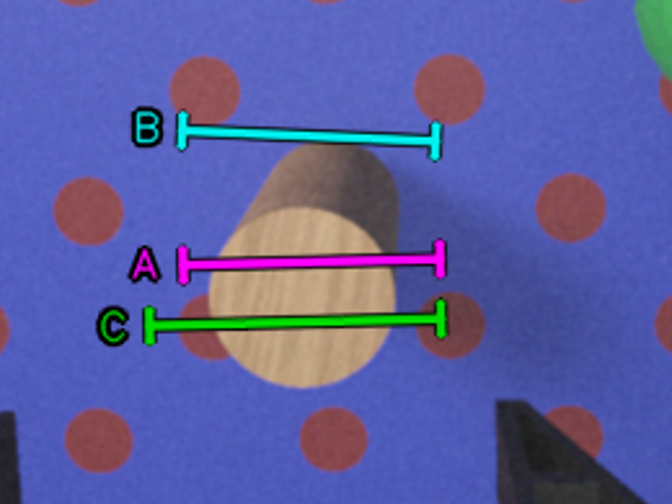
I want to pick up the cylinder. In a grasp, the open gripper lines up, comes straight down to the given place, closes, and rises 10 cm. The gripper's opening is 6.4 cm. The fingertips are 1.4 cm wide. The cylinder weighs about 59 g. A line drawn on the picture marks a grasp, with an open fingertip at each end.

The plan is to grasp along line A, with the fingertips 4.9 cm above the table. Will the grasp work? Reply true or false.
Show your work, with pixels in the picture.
Open fingertips: (183, 265) and (440, 258)
Way in: clear.
The fingers overlap it by 2.4 cm from their tips.
Width at the pads: 4.0 cm
Once gripped, the pads press on it head-on.
Weight: about 59 g
Center of mass: (318, 245), 0.0 cm horizontally from the middle of where it's gripped
The pads can hold that.
Answer: true
